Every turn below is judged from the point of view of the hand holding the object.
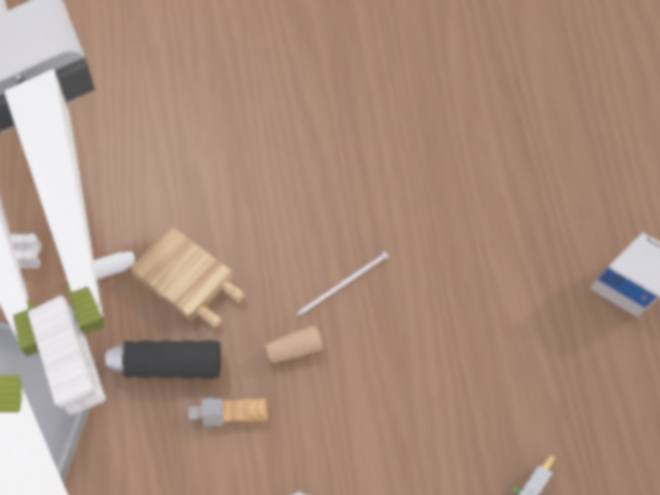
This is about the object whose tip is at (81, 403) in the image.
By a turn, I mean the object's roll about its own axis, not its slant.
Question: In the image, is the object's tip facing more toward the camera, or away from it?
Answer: Toward
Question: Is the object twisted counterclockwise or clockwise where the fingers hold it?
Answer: Clockwise
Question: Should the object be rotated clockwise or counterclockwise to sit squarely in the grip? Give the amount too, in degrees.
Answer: Counterclockwise, 10 deg
